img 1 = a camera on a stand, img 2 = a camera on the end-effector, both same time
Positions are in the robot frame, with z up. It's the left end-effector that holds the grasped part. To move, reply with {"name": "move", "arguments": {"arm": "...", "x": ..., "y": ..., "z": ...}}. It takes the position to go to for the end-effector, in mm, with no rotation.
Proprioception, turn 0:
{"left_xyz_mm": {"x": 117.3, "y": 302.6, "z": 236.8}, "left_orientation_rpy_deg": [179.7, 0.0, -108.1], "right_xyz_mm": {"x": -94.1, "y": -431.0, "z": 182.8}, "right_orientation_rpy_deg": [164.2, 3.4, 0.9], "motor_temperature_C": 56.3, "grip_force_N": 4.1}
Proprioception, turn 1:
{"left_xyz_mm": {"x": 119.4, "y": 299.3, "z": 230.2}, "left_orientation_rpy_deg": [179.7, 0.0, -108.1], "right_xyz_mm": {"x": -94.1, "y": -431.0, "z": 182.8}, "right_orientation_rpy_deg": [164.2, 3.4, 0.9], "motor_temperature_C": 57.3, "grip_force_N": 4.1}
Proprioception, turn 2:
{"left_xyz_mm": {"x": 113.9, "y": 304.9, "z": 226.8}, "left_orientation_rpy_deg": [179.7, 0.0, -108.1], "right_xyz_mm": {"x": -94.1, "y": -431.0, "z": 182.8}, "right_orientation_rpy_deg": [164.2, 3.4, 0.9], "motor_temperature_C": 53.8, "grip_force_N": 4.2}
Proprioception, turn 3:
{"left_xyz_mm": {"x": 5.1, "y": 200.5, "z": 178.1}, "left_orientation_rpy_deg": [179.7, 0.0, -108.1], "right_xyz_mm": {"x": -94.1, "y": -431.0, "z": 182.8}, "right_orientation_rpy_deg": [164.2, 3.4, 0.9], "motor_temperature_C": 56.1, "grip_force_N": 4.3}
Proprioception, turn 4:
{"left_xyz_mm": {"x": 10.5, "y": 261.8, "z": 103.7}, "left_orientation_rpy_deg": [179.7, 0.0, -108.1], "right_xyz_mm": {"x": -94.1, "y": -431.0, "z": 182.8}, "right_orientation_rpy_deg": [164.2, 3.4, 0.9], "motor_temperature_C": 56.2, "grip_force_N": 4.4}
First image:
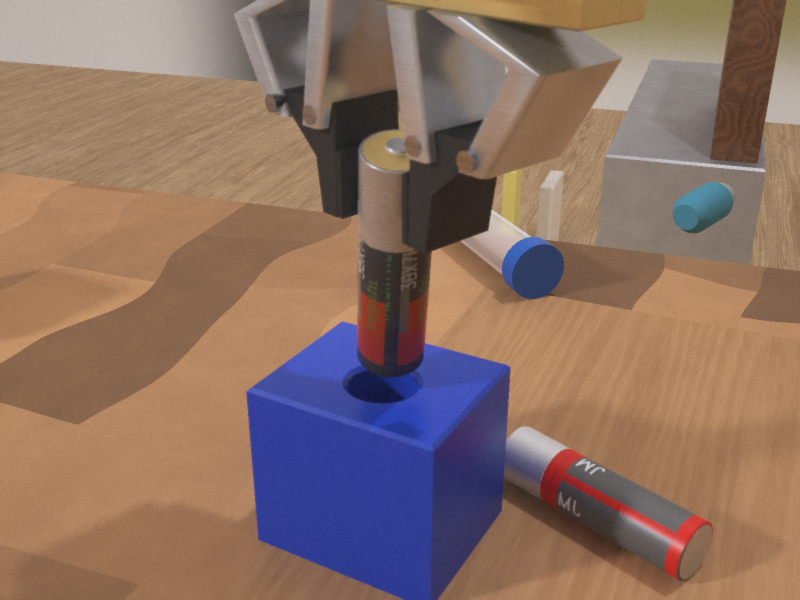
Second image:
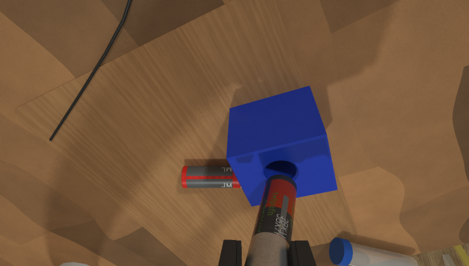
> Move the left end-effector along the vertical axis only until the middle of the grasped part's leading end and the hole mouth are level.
{"name": "move", "arguments": {"arm": "left", "x": 10.5, "y": 261.8, "z": 96.0}}
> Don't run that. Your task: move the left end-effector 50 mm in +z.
{"name": "move", "arguments": {"arm": "left", "x": 10.5, "y": 261.8, "z": 153.7}}
